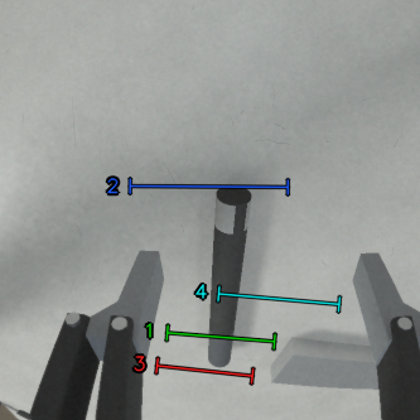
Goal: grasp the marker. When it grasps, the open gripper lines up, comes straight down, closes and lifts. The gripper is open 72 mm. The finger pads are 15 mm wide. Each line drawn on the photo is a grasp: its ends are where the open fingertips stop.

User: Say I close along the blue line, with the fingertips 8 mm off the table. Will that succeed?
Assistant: Yes.
